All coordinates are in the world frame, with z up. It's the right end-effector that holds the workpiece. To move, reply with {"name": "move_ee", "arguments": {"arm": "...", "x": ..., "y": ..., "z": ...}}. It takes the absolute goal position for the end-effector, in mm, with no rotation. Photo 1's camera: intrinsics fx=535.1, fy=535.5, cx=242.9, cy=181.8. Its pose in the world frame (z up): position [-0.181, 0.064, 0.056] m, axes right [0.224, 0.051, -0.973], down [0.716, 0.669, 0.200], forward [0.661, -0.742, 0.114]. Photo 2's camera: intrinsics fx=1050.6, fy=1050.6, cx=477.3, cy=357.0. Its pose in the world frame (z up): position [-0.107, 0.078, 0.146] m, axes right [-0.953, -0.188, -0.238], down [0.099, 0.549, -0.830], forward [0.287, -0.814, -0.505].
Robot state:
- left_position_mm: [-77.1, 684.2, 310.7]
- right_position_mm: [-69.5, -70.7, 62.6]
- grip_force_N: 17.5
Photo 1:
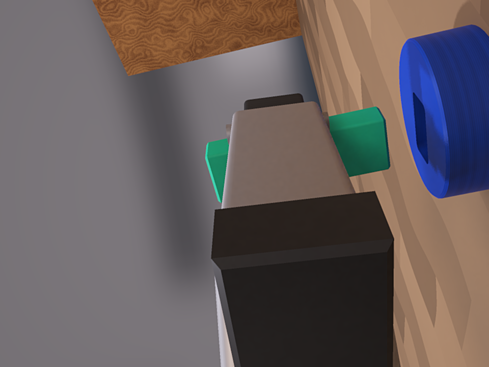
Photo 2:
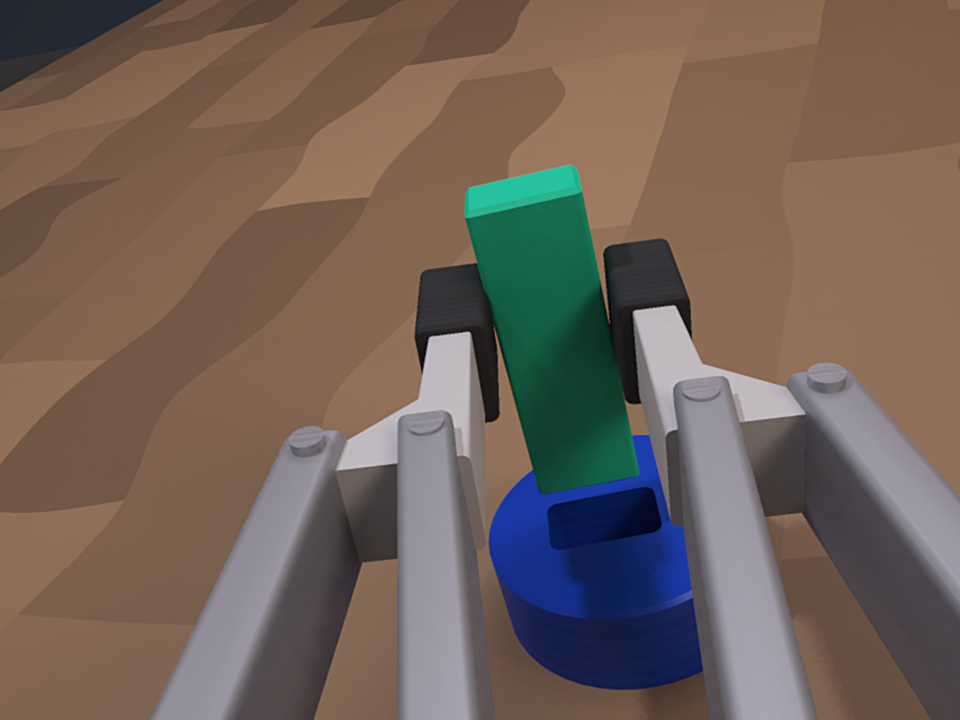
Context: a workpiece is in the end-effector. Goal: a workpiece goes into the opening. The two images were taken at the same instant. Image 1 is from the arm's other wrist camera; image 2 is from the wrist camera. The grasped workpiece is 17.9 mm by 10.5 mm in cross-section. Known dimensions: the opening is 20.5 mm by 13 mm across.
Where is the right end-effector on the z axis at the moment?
62.6 mm
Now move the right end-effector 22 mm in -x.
{"name": "move_ee", "arguments": {"arm": "right", "x": -91.5, "y": -70.7, "z": 62.6}}
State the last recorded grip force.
17.5 N
